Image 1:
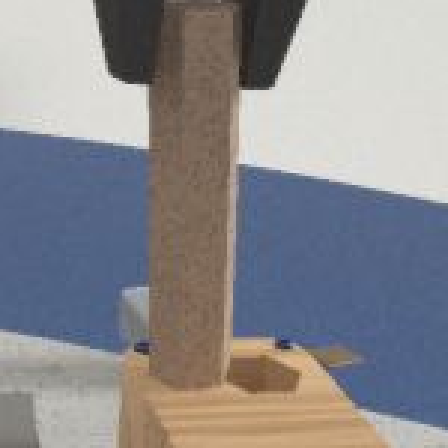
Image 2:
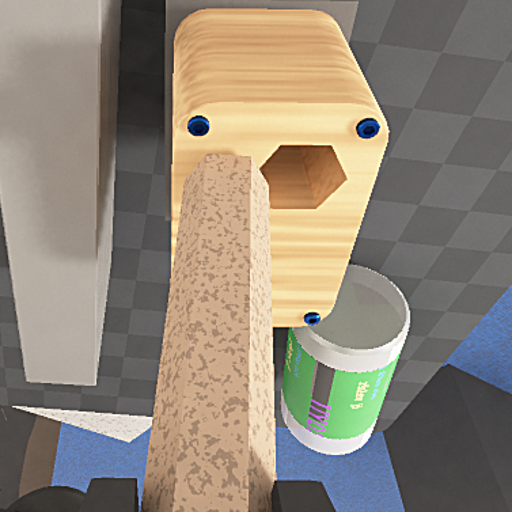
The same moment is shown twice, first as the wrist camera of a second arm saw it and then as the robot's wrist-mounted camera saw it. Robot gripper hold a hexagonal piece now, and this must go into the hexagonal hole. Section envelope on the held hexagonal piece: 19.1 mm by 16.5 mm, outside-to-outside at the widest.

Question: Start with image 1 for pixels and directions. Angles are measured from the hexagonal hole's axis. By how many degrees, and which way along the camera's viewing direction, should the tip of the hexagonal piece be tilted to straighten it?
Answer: 5° toward the camera
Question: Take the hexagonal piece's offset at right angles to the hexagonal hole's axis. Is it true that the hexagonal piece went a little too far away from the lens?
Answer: No
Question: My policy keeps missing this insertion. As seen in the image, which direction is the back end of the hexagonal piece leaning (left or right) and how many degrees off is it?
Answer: Left, 4 degrees
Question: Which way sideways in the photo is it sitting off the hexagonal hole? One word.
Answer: left
